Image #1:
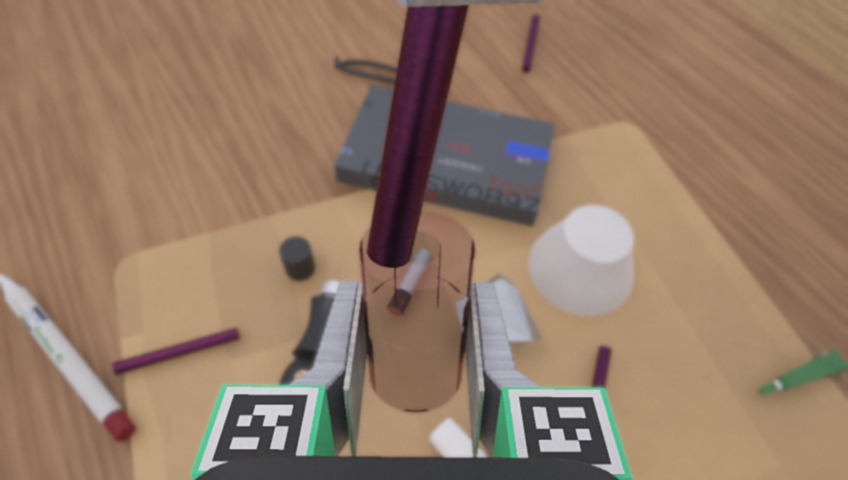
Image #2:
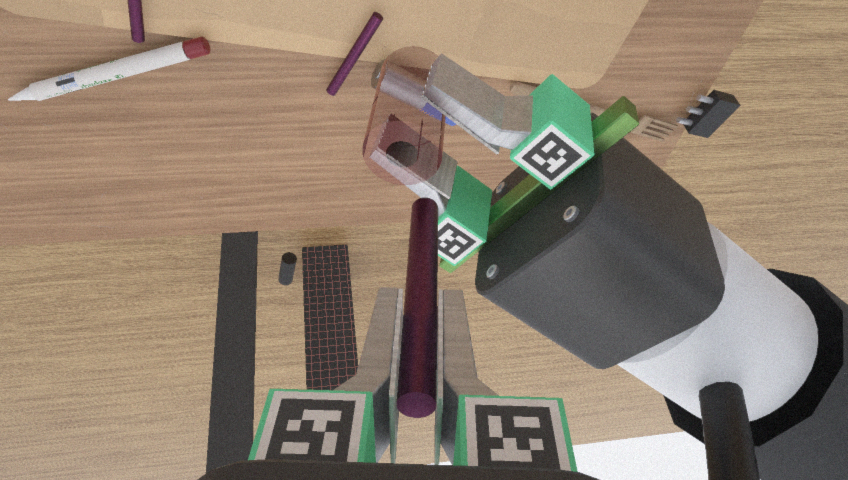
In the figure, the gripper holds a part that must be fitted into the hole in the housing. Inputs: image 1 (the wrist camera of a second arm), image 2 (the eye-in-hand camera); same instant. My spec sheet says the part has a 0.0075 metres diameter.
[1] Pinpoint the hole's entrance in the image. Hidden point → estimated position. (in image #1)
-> [417, 247]
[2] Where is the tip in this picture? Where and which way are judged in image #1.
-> [388, 252]
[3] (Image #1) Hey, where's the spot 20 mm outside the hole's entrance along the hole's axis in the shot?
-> [418, 160]
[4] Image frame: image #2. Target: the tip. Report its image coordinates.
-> [424, 208]
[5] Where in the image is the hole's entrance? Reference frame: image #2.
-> [402, 154]
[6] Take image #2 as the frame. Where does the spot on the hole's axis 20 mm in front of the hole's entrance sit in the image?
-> [394, 203]
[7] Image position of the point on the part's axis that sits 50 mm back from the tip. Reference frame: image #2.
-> [419, 338]
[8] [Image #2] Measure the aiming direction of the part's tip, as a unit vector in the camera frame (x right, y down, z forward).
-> [0.03, -0.59, 0.81]
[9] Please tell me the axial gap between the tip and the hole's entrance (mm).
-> 10 mm
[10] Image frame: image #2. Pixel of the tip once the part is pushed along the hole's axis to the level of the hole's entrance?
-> [427, 185]
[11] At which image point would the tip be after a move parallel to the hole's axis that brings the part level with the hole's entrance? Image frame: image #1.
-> [390, 293]
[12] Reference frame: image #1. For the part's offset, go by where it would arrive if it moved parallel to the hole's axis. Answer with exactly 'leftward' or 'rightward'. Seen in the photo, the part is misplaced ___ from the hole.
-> leftward
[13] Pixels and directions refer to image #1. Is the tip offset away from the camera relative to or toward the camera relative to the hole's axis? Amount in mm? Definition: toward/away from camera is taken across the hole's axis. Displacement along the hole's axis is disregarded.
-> toward, 12 mm
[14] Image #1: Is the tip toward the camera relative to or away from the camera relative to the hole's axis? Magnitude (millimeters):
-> toward, 12 mm
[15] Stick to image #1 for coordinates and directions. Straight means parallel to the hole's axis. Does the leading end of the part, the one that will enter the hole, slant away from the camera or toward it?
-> toward
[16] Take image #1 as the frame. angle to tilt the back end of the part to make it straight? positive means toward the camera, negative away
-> +3.4°
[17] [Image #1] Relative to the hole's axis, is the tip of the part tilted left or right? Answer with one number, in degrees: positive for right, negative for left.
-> -10.0
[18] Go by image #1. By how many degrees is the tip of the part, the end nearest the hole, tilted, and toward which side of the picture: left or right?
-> 10.0° to the left
